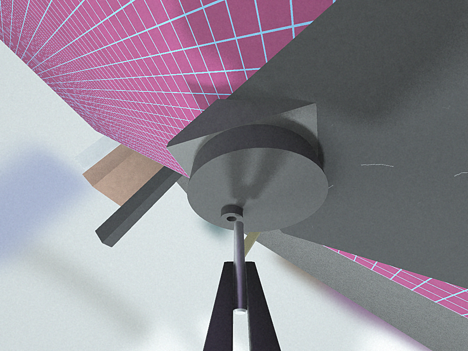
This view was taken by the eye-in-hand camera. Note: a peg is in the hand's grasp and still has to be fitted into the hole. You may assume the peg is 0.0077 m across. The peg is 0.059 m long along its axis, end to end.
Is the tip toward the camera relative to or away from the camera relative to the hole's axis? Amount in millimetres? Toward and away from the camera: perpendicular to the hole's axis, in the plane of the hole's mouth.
toward, 5.8 mm
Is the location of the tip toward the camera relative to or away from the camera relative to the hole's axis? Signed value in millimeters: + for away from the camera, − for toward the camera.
-5.8
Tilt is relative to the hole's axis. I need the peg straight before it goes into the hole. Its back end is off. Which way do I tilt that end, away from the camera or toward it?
Away from the camera.
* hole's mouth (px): x=231, y=218
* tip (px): x=238, y=223
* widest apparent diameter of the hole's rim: 10 px
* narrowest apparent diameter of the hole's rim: 5 px
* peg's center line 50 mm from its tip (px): x=239, y=293
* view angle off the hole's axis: 60.5°
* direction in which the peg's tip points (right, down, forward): [0.00, -0.62, 0.79]
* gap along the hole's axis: 7.1 mm
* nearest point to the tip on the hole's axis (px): x=231, y=226
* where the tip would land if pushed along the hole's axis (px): x=238, y=215
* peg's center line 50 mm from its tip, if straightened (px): x=238, y=297
